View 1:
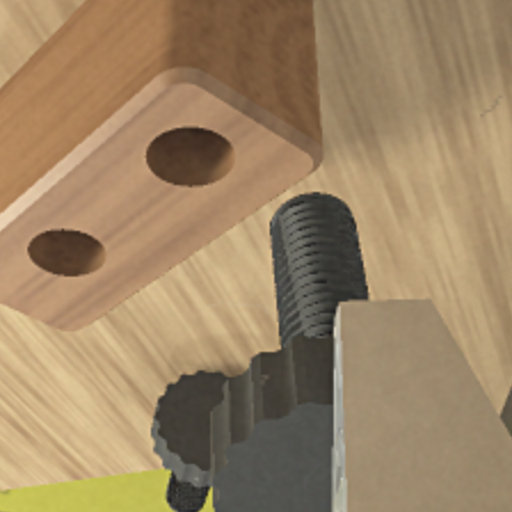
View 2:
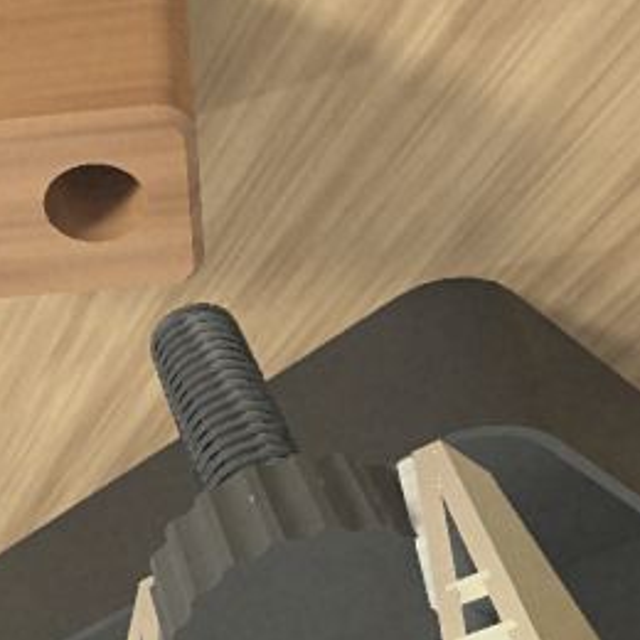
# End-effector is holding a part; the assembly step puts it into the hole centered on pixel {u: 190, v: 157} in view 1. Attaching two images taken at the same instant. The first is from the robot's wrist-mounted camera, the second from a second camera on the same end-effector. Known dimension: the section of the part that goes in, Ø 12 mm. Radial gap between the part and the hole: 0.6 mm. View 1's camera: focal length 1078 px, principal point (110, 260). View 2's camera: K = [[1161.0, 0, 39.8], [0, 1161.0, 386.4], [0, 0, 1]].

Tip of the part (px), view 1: (312, 225)
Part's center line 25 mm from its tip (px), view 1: (328, 346)
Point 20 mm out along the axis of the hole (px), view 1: (187, 267)
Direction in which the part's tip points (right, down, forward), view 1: [0.07, -0.62, 0.78]
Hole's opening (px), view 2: (95, 204)
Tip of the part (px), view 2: (193, 338)
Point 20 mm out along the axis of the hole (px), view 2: (93, 318)
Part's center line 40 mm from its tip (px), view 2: (291, 570)
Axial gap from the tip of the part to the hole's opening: 12 mm
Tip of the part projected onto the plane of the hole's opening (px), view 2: (189, 270)
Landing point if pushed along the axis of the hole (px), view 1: (308, 158)
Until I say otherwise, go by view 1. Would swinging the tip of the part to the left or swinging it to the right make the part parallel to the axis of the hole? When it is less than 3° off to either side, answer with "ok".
ok
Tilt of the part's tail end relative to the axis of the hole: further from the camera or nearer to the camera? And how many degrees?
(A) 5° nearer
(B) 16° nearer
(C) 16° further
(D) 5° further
B
